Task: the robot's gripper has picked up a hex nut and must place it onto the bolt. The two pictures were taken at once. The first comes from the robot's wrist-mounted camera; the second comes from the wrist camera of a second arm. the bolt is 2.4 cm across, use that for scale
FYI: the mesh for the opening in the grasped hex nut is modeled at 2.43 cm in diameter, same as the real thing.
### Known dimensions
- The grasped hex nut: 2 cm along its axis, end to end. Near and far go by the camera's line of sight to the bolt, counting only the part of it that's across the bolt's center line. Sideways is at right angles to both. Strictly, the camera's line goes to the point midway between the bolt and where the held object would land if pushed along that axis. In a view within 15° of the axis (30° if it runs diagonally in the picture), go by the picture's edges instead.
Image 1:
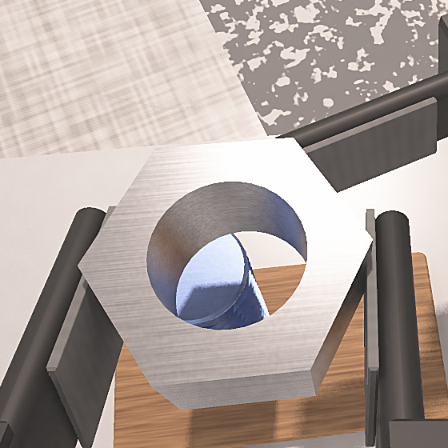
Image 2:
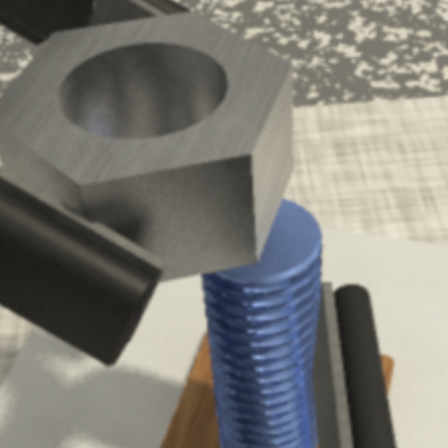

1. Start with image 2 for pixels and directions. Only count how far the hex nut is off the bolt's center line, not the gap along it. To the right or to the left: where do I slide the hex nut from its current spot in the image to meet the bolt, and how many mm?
To the right, 16.1 mm
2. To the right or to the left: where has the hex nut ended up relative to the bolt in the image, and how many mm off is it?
To the left, 16.1 mm
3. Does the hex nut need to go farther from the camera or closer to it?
Farther from the camera, by 7.5 mm.
